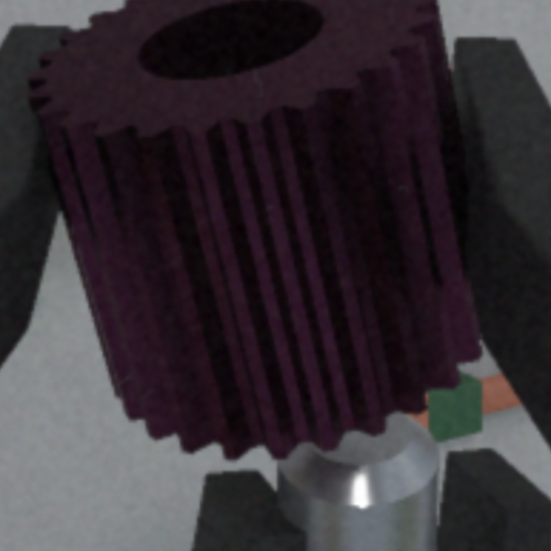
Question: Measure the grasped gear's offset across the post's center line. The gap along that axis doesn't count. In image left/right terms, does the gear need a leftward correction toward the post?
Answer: No
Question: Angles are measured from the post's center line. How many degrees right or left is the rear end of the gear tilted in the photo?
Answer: 11° left.
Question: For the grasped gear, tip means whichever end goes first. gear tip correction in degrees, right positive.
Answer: -11
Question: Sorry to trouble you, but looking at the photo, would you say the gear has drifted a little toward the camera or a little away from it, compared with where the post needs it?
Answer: toward
